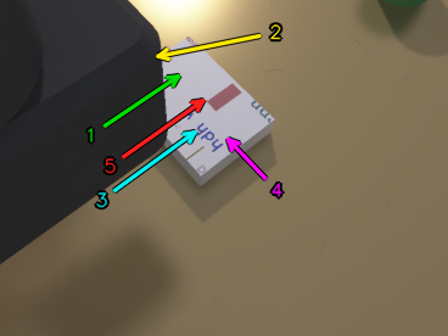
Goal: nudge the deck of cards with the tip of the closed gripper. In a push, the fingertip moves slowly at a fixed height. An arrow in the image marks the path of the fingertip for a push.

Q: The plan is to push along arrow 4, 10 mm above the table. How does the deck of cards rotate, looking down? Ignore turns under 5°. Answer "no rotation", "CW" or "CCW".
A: no rotation
